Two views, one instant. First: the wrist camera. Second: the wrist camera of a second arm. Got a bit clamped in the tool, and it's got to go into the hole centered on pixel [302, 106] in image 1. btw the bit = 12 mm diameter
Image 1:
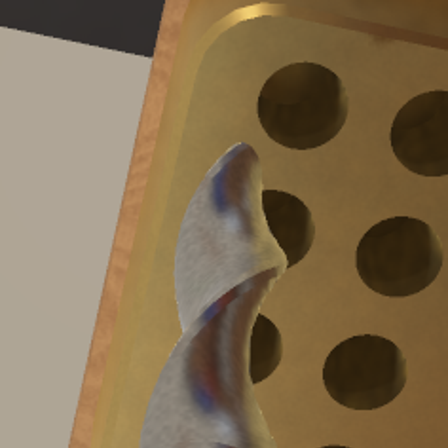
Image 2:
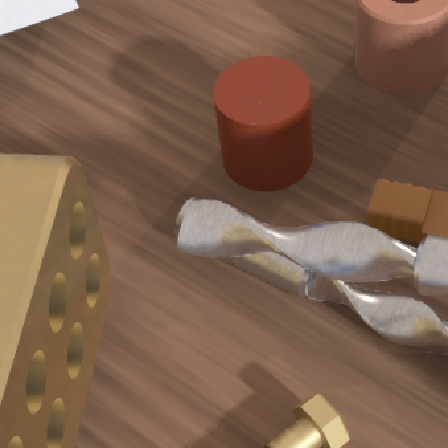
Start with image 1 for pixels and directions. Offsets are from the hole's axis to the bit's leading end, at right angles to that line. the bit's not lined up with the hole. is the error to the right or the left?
to the left

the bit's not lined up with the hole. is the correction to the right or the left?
to the right

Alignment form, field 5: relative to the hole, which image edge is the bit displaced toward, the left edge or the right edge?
Left edge

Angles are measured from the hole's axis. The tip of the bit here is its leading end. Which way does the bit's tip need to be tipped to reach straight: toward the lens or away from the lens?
Away from the lens, by 8°.

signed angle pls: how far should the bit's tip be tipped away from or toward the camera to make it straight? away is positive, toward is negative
+8°

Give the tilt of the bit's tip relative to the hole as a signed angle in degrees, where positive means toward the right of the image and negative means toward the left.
+8°
